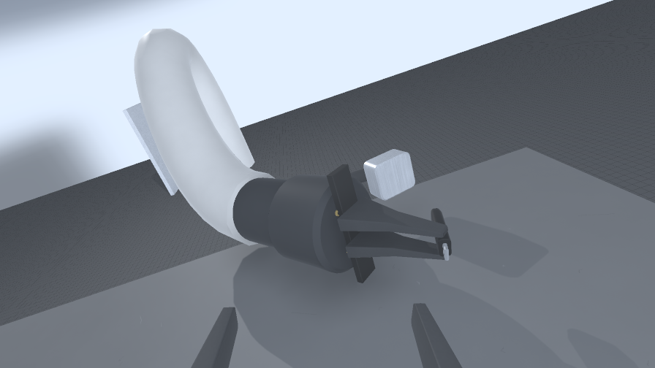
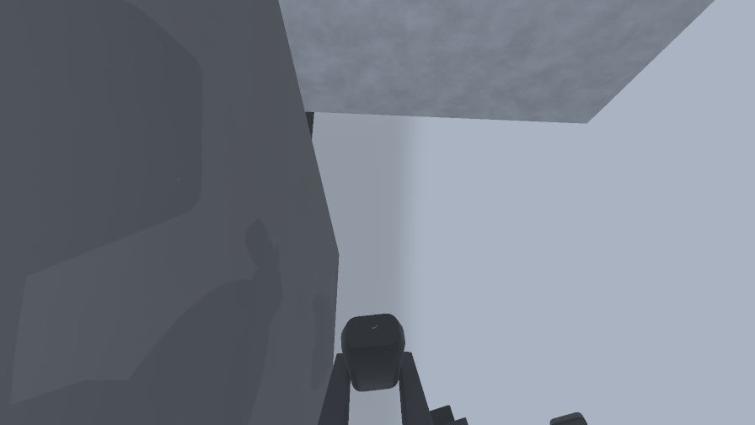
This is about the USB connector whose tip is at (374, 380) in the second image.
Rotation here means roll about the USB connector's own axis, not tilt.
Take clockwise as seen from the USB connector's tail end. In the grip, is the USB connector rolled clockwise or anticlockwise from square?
anticlockwise
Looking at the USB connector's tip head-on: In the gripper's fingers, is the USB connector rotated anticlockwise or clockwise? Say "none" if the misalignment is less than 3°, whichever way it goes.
clockwise
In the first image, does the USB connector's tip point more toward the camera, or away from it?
toward
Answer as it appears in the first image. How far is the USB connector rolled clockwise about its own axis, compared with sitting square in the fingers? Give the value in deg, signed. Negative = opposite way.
+4.9
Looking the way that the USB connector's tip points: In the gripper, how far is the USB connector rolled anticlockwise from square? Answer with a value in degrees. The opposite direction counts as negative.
+4.9
